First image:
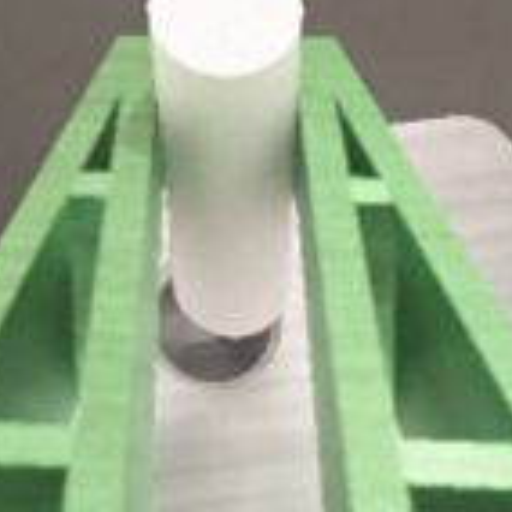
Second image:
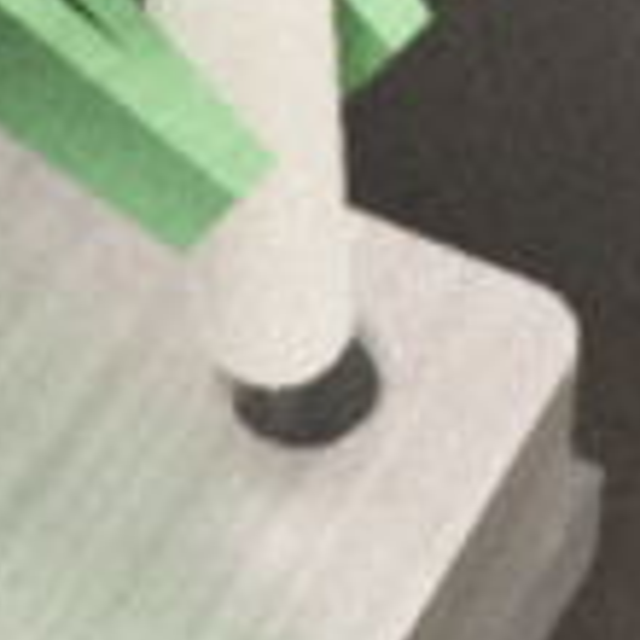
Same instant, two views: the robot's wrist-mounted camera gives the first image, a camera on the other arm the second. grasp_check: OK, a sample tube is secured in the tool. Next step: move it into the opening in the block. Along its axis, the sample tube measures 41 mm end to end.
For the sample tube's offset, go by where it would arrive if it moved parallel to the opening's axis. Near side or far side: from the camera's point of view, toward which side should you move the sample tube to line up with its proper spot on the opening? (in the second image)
Far side
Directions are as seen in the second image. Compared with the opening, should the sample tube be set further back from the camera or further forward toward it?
Further back
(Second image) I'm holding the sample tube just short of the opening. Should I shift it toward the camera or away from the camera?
I should shift it away from the camera.
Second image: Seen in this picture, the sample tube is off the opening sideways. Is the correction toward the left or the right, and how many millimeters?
Toward the right, 1.3 mm
